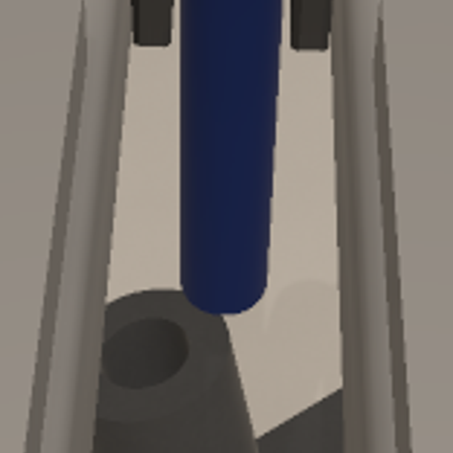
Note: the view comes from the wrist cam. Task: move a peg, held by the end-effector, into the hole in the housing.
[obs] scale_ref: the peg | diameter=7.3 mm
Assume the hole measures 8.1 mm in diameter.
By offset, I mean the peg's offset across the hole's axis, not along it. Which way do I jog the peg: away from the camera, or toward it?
away
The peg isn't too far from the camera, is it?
No, it isn't.
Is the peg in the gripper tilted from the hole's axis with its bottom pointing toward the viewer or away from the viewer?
Away
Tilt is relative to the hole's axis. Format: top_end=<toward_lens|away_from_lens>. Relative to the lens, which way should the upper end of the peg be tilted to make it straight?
top_end=away_from_lens
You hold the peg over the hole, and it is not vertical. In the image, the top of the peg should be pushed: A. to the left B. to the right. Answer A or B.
A
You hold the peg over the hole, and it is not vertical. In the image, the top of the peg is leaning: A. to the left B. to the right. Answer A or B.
B
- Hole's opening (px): (144, 352)
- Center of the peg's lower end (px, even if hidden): (223, 283)
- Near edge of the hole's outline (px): (152, 386)
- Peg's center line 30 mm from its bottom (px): (231, 32)
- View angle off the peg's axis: 36 degrees
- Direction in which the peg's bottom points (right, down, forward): [-0.02, 0.78, 0.63]
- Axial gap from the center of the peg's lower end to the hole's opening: 9.3 mm
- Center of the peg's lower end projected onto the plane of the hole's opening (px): (242, 361)
